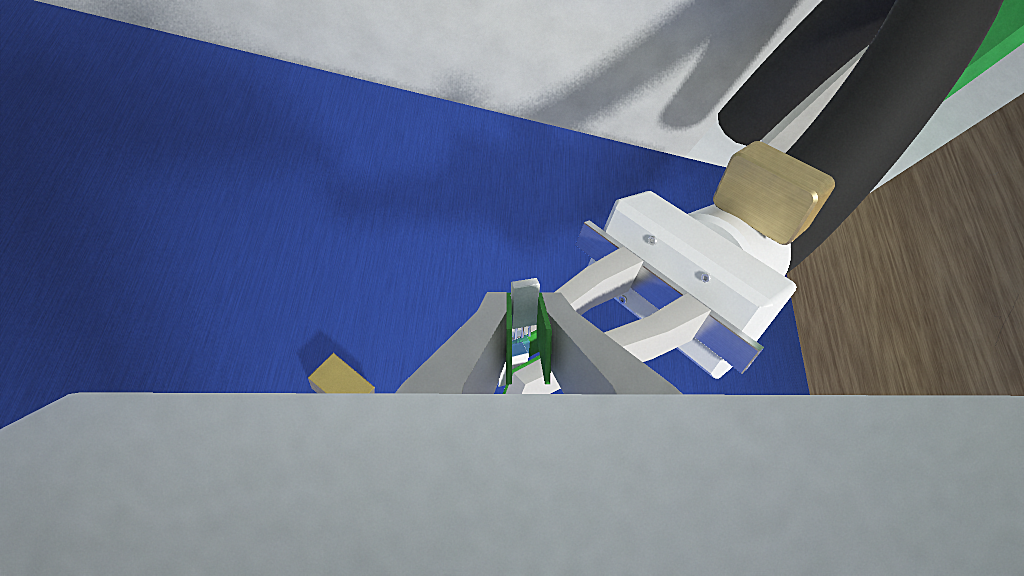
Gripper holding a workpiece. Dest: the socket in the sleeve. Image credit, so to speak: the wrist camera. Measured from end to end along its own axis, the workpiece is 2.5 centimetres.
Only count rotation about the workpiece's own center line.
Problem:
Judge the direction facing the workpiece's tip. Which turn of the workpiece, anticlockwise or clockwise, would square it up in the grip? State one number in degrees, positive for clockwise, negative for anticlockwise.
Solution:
-16

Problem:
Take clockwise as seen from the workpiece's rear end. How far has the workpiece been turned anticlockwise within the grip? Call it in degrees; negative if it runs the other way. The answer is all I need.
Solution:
16

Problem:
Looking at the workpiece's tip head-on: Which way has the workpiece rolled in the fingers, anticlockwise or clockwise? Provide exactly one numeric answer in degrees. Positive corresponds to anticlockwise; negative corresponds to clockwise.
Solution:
-16
